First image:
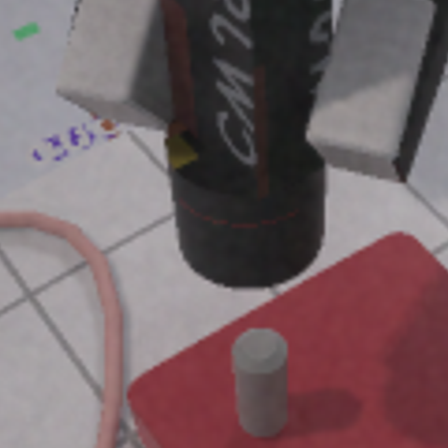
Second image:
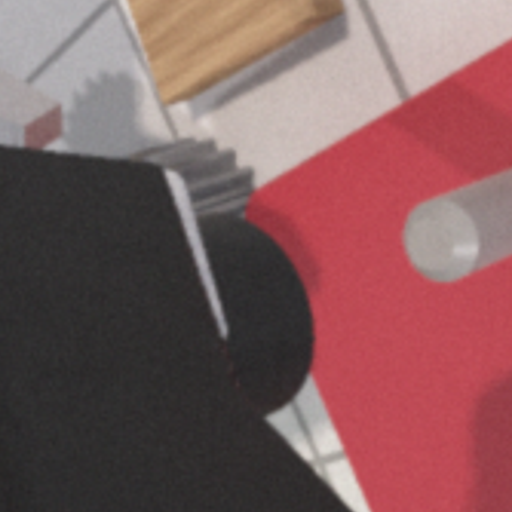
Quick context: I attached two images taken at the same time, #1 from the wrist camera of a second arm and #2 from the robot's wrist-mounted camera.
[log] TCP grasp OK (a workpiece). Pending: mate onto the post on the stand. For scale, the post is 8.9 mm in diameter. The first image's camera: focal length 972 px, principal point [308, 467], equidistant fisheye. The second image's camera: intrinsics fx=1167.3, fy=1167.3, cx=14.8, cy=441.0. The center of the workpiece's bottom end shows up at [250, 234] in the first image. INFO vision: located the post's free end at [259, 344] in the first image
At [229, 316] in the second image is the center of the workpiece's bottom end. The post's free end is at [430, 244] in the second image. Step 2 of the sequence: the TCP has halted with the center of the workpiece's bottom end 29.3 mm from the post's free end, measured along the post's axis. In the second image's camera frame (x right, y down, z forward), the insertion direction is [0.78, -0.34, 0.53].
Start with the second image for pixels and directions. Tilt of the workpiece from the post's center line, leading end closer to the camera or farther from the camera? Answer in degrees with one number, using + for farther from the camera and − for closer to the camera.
1
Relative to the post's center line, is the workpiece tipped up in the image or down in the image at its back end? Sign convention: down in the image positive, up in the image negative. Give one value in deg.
1
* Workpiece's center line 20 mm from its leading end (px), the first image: [245, 124]
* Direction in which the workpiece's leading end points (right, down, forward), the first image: [-0.01, 0.46, 0.89]
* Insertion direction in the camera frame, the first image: [-0.02, 0.44, 0.90]
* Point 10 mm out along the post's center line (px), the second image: [371, 269]
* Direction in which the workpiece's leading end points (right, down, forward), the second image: [0.77, -0.34, 0.54]
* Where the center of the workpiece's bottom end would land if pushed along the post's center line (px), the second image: [420, 238]
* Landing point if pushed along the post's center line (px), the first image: [257, 351]
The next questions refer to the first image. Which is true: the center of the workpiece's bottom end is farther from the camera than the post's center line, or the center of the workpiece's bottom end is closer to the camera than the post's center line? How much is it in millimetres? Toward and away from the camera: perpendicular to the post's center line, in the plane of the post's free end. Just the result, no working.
1 mm closer
